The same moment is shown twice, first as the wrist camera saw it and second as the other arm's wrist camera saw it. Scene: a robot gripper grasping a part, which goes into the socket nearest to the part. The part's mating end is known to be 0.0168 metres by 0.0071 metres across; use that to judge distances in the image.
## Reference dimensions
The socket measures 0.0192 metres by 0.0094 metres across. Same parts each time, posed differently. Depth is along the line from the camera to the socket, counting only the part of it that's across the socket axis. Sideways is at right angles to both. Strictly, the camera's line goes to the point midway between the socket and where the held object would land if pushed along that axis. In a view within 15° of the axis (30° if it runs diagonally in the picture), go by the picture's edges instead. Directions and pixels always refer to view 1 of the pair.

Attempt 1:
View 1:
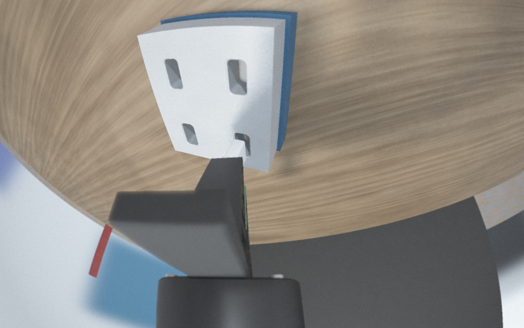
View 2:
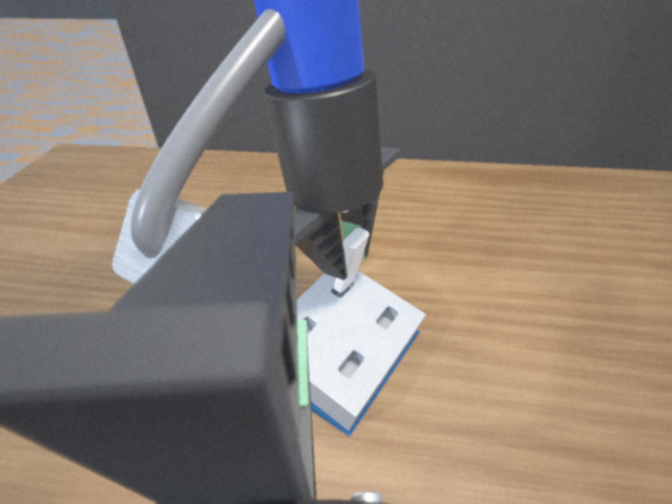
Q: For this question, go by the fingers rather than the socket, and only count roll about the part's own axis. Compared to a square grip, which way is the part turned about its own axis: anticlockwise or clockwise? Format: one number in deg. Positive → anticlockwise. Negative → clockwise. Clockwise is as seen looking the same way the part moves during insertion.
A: 0
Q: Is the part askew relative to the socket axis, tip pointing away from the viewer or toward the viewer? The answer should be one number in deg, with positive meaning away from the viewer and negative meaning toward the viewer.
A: 0
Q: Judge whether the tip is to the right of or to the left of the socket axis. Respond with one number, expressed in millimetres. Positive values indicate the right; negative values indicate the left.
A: 0.0
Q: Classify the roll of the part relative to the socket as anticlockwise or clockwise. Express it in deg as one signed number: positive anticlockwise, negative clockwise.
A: 0
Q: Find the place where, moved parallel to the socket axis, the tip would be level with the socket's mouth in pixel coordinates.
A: [242, 146]
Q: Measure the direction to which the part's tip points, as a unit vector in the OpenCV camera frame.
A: [0.28, -0.73, 0.62]

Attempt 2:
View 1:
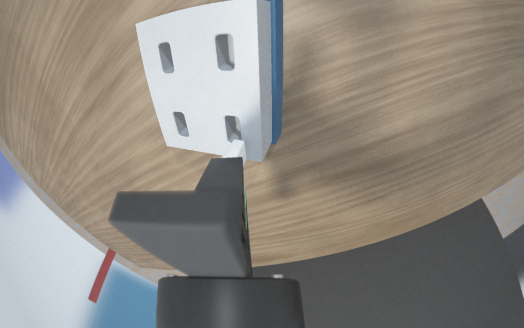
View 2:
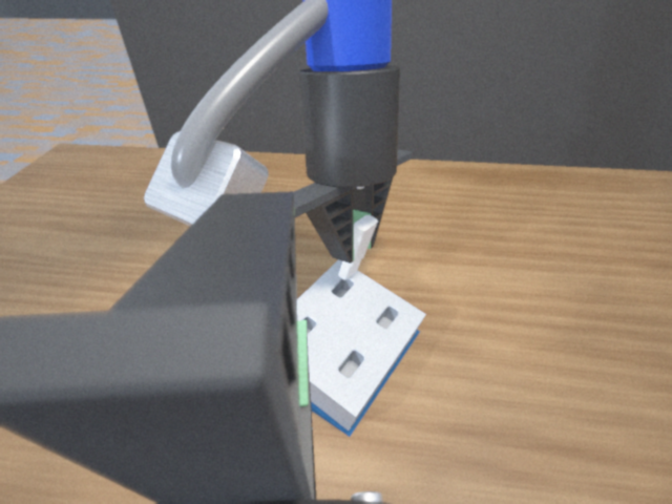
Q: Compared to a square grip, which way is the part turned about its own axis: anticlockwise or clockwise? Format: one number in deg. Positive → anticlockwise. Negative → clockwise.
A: 2
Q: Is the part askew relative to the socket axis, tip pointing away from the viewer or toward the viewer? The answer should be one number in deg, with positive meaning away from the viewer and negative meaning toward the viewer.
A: -7
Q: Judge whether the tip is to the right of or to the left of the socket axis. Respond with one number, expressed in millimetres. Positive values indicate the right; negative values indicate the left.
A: 10.2
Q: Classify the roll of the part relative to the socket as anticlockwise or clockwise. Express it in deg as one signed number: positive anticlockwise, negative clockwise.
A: -3
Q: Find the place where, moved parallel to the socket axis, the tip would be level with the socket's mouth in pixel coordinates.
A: [241, 148]
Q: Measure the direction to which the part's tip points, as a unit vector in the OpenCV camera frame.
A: [0.28, -0.73, 0.62]

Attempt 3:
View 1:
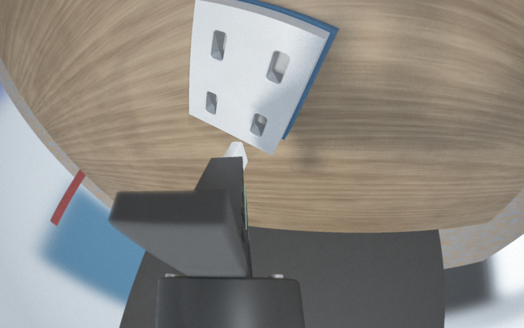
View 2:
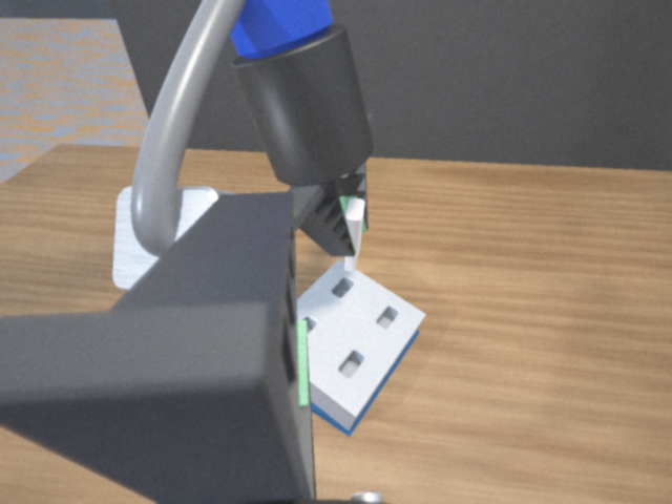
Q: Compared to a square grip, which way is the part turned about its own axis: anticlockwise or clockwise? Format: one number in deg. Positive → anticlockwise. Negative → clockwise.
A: 12
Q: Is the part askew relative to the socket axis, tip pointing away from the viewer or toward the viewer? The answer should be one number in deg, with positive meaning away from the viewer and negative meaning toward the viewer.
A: 5
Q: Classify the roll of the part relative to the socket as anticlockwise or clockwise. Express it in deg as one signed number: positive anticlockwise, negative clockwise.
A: 27
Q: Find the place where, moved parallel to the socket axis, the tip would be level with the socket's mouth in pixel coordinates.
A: [256, 128]
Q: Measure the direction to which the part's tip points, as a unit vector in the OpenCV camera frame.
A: [0.27, -0.69, 0.67]

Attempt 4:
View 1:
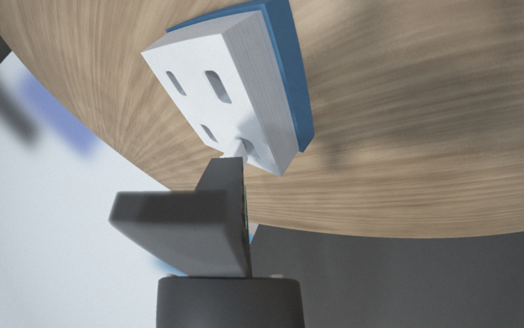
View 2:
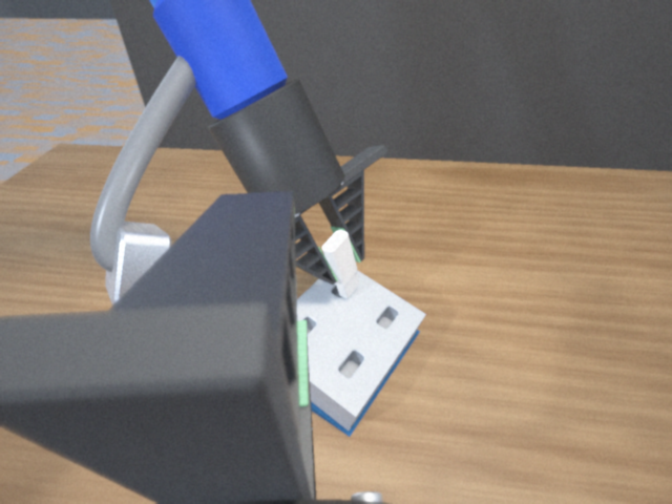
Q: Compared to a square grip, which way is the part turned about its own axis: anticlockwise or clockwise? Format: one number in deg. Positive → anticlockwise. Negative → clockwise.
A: 13
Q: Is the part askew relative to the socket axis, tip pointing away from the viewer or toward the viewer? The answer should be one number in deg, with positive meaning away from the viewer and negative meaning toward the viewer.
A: 20
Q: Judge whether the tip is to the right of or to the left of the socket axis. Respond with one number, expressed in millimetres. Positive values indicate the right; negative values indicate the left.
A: -4.7
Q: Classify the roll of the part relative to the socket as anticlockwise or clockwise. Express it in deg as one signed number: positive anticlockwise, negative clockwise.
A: 0
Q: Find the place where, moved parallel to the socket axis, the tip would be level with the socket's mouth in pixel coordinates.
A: [242, 146]
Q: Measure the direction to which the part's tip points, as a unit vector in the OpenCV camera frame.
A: [0.28, -0.73, 0.62]
